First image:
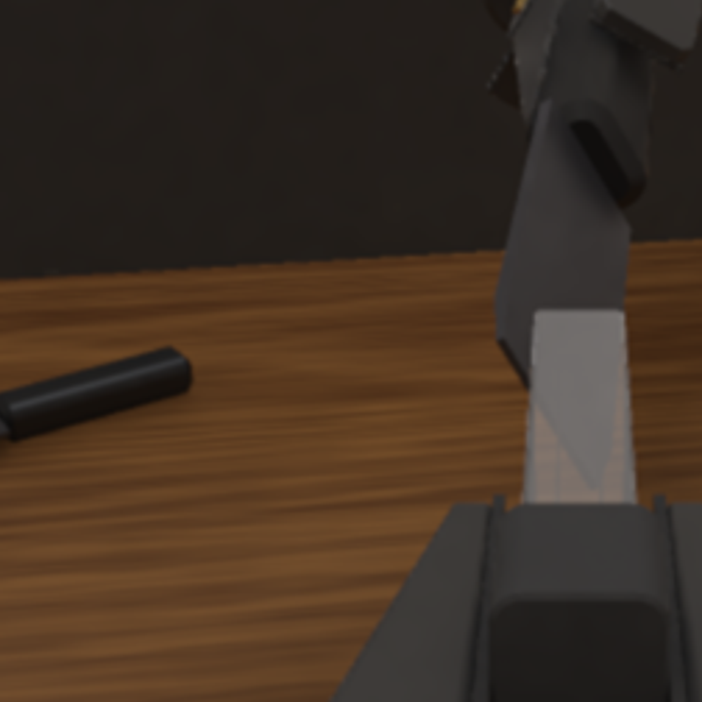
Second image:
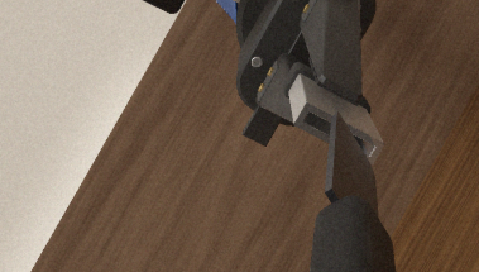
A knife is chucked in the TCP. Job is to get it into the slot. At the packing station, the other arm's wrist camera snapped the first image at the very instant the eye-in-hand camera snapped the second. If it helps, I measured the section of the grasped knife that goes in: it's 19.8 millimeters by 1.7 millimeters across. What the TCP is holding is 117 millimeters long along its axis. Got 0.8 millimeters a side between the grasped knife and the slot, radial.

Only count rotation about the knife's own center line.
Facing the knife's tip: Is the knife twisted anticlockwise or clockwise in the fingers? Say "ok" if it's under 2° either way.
Clockwise
